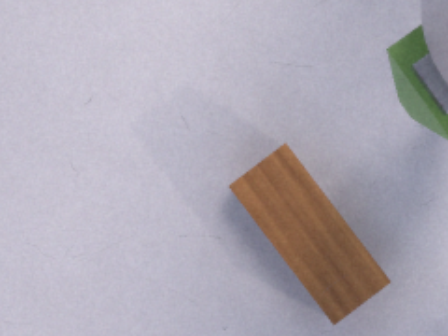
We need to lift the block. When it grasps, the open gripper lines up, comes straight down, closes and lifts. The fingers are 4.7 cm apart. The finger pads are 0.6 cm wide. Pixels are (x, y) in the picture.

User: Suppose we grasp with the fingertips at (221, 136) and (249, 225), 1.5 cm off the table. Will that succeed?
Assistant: No.
